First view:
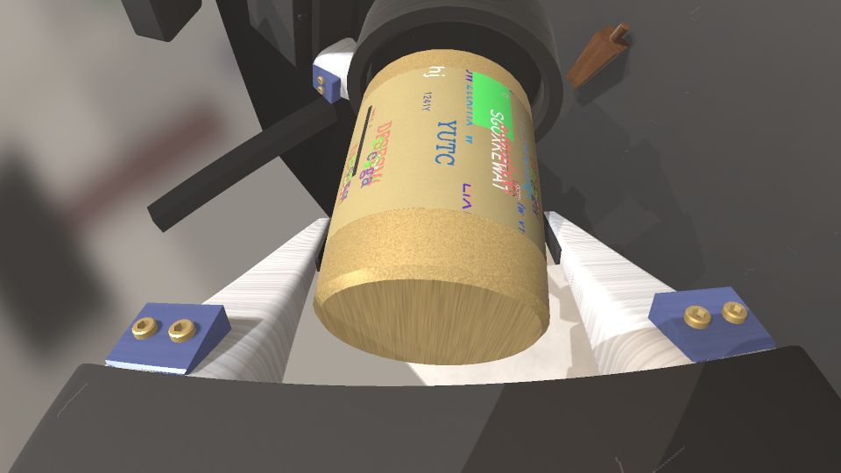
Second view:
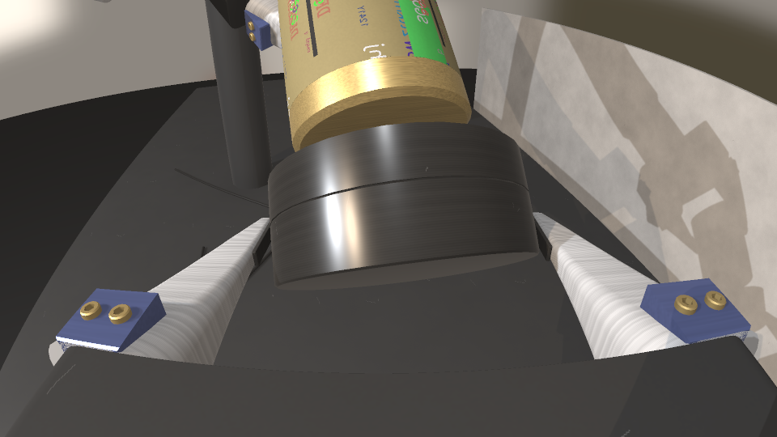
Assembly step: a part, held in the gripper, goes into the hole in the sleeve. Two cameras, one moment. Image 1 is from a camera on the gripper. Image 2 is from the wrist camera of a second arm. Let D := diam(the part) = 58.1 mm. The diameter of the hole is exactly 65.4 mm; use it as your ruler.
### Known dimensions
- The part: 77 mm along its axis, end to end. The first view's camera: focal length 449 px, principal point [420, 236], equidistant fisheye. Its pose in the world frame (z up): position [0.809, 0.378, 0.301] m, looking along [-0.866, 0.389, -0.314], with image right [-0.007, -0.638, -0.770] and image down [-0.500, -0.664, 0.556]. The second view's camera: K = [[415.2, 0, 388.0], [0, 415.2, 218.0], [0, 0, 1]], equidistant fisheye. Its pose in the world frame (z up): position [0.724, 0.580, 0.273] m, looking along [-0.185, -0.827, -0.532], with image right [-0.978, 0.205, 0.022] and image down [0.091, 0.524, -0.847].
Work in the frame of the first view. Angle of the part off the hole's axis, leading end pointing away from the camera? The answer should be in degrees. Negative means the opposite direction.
+4
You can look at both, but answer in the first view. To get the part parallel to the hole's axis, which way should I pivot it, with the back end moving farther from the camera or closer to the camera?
Farther
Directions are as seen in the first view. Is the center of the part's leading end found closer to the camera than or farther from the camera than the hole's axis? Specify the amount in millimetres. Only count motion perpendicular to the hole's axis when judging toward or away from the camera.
Closer, 2.3 mm
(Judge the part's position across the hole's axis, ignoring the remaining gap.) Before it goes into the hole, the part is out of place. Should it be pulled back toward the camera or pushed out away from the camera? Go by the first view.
Pushed out
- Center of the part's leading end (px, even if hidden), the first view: [445, 116]
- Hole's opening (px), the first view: [454, 98]
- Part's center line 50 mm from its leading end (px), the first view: [437, 238]
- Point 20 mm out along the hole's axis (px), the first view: [451, 139]
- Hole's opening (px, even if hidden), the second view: [395, 176]
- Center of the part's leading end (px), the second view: [384, 139]
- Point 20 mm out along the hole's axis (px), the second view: [387, 119]
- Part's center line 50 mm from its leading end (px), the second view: [358, 19]
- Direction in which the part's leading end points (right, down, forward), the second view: [0.19, 0.96, -0.21]
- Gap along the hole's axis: 12.0 mm
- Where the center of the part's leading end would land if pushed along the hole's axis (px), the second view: [389, 174]
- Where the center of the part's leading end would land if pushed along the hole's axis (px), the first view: [448, 93]
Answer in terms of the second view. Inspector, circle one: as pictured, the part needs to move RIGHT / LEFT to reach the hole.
Right
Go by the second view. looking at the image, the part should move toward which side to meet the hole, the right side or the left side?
the right side
